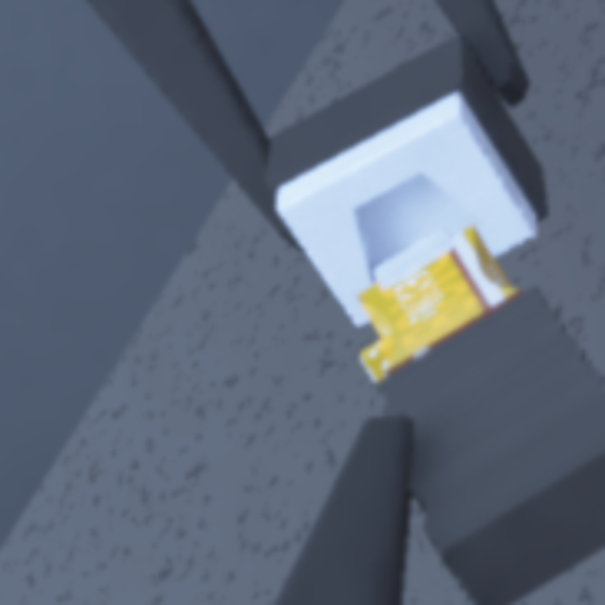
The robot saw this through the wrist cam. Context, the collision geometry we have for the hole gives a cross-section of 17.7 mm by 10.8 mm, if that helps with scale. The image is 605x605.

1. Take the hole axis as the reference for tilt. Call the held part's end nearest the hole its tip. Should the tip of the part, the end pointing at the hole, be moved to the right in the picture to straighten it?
Yes

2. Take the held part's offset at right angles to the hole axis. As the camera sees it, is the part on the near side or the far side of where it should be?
the near side

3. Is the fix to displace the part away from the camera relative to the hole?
Yes

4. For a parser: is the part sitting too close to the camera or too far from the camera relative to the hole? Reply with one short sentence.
It is too close to the camera.

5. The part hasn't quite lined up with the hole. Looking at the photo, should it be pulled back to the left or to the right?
It should be pulled back to the left.

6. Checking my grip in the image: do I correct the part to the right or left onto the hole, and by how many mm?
Left, 2.4 mm

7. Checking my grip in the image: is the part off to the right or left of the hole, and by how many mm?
Right, 2.4 mm

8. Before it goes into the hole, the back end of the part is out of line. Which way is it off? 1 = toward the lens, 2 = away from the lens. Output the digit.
1
